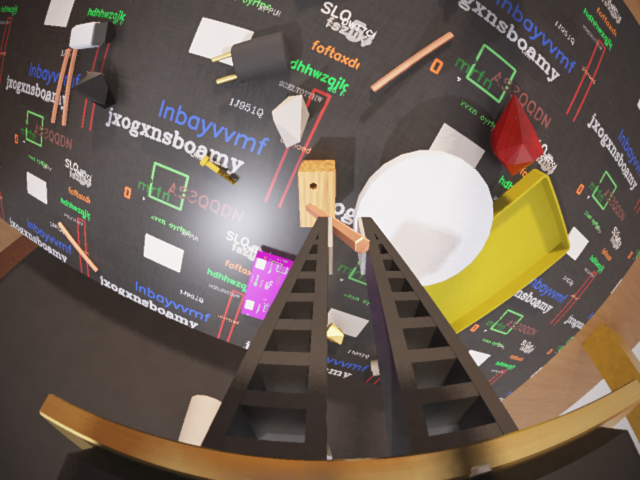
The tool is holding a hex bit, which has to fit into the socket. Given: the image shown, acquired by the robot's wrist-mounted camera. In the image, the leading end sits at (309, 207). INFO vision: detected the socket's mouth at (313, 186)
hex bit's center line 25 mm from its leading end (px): (319, 214)
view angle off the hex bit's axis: 15 deg
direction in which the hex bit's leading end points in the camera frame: [-0.27, -0.25, 0.93]
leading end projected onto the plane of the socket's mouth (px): (313, 185)
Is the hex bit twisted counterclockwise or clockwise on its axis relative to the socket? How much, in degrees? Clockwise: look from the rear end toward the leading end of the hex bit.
Hard to tell from this view: probably between 14 deg clockwise and 17 deg counterclockwise. I'd look again from closer, or from another side.
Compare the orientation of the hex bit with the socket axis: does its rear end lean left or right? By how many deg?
right, 13 deg
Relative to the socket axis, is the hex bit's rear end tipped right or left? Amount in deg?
right, 13 deg
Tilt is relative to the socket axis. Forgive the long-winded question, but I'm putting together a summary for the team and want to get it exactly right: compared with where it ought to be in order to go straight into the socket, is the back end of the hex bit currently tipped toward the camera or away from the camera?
Toward
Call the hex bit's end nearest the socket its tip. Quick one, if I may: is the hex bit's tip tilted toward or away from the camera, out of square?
Away
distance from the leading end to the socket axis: 1 mm
